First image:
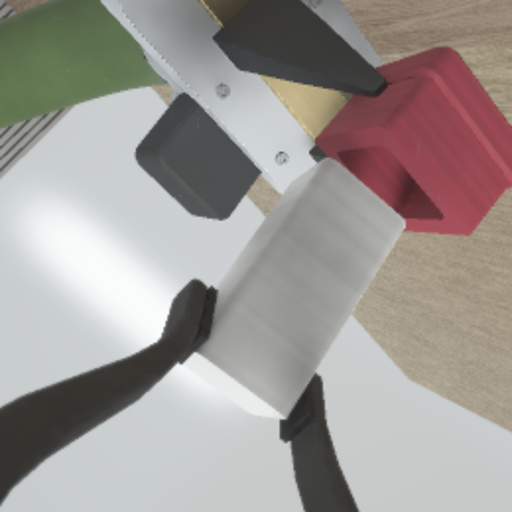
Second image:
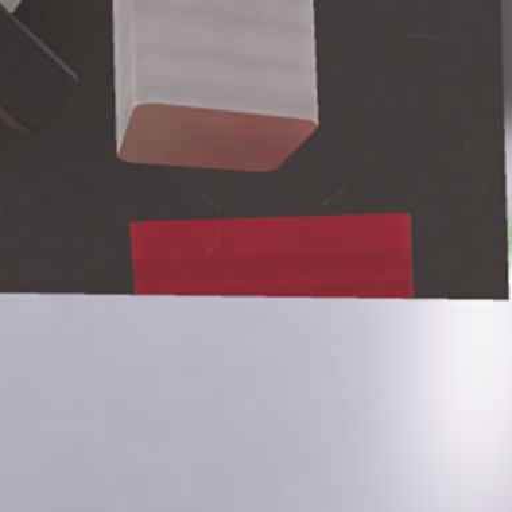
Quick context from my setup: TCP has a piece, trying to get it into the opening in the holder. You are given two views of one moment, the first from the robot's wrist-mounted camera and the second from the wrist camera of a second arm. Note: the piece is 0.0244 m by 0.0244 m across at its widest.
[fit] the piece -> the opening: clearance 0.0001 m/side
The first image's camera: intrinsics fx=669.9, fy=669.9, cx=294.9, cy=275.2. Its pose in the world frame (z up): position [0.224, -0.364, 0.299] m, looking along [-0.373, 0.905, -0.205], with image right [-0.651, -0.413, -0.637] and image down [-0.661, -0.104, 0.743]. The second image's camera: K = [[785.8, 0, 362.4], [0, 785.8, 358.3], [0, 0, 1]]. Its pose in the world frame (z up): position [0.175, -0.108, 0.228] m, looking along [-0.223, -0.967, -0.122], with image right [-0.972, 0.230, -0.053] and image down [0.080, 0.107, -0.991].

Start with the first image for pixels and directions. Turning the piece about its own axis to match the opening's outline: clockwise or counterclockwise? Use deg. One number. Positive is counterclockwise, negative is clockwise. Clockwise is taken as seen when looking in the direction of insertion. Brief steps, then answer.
Across its tip, its midline runs from (307, 170) to (383, 235)
Matched to the opening, that would run from (311, 168) to (378, 236)
So it's rolled about 10° counterclockwise
Answer: -10
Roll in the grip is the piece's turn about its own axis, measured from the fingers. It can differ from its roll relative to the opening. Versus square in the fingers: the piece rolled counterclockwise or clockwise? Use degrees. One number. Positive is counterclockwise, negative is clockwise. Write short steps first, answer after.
Across its tip, its midline runs from (307, 170) to (383, 235)
Square in the fingers, that would run from (309, 169) to (381, 235)
So it's rolled about 5° counterclockwise
Answer: 5
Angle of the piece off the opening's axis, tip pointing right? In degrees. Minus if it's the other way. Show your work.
Tip at (346, 203)
50 mm back along its center line: (228, 378)
If it were straight, that would be at (207, 366)
The difference has a component of 23.8 px right
At about 4.6 px/mm, that's 23.8 / 4.6 = 5.2 mm
Its tail end leans asin(5.2 / 50) = 6° that way, so its tip points left
Answer: -6
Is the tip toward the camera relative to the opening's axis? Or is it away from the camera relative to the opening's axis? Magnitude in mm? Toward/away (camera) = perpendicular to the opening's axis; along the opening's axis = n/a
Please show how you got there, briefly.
The first image: tip at (346, 203), opening at (388, 184)
The second image: tip at (213, 142), opening at (262, 225)
Let g be the gap along the axis, d the offset away from the first image's camera, and s the offset to the right in the first image
s ≈ -5.0 mm
In the first image it looks 9.7 mm out along the axis: 0.92 g + 0.39 d + 0.01 s = 9.7
In the second image it looks -6.1 mm across the axis (right is positive): 0.49 d + 0.87 s = -6.1
Solving: g = 12.1 mm, d = -3.6 mm
Answer: Toward, 3.6 mm
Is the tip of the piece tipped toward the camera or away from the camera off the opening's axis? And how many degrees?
Away, 8 deg
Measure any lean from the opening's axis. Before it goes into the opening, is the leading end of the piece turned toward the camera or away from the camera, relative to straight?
away
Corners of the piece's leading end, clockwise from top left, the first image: (287, 184), (329, 154), (410, 224), (359, 244)
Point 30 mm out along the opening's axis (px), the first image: (312, 275)
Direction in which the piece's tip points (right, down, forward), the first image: [0.52, -0.78, 0.34]
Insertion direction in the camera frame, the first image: [0.63, -0.75, 0.20]
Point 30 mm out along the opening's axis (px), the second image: (248, 7)
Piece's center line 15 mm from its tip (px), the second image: (210, 38)
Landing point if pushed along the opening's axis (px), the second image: (219, 227)
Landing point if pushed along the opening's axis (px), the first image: (376, 167)
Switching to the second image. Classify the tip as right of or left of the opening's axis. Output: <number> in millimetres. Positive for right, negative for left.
-6.1
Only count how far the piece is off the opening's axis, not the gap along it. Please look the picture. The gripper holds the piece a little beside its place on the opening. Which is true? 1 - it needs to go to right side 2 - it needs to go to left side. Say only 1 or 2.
1
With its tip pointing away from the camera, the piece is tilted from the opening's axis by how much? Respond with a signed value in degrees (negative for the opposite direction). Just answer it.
-10
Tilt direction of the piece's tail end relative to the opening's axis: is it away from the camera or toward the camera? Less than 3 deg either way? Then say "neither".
Away
